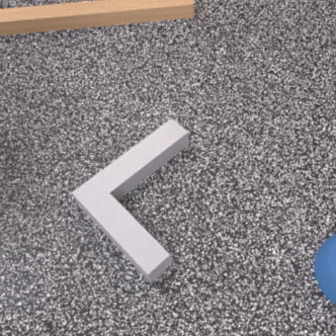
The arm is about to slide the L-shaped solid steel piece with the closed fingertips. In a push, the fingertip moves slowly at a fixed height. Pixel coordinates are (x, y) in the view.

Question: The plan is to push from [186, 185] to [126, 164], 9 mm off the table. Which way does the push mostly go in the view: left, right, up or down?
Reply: left

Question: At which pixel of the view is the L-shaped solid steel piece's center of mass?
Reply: [132, 193]

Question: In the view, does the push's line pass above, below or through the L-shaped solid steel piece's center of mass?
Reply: Above it

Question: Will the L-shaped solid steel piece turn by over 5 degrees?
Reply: Yes.
